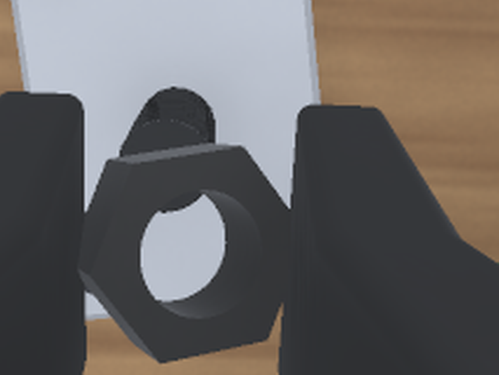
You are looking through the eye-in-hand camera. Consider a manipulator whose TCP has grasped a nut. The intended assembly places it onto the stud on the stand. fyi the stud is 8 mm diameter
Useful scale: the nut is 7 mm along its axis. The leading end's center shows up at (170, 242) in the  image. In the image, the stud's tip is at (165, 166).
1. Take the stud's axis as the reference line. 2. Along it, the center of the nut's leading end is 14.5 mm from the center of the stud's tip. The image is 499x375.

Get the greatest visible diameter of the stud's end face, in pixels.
94 px

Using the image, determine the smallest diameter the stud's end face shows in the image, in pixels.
92 px

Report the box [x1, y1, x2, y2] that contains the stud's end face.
[118, 120, 212, 212]

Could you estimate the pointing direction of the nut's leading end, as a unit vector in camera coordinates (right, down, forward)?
[-0.33, -0.07, 0.94]

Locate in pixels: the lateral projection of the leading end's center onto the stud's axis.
(155, 205)

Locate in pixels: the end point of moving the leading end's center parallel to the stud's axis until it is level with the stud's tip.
(177, 198)

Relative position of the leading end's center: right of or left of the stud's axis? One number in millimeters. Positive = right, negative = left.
1.0

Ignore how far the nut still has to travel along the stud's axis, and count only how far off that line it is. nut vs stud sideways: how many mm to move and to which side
1.0 mm, left

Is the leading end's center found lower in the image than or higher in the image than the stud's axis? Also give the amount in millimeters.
Lower, 2.6 mm

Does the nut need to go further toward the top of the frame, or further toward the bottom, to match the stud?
Further toward the top

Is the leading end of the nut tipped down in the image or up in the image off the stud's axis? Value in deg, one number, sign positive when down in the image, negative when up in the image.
7

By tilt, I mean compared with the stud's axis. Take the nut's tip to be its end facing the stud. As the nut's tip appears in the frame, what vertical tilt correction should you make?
Tip tilted up
